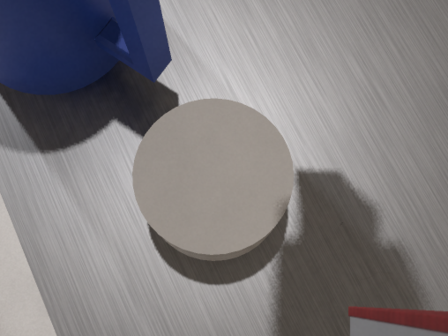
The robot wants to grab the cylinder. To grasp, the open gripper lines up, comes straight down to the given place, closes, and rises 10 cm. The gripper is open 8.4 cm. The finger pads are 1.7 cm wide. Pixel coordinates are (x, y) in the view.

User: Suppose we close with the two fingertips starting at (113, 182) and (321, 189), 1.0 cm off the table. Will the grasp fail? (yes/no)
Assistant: no
